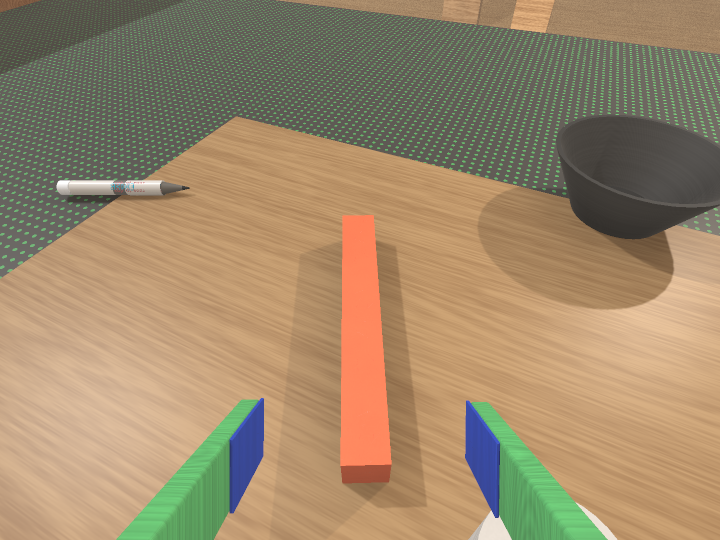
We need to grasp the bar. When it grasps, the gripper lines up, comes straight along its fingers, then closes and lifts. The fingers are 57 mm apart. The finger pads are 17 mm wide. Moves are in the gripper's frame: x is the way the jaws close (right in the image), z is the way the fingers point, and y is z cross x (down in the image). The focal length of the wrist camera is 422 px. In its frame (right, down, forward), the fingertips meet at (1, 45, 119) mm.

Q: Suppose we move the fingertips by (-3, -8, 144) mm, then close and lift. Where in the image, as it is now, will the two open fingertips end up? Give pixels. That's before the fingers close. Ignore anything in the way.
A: (314, 323) and (405, 324)

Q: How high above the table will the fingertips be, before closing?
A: 12 mm

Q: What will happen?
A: It's held firmly, and lifts cleanly.

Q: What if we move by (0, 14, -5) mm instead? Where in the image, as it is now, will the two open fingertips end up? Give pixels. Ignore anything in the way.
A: (259, 486) and (468, 489)

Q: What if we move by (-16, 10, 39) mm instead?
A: (246, 413) and (398, 415)

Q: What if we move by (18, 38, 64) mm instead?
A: (340, 457) and (471, 459)

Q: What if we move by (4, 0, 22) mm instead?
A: (291, 401) and (462, 403)
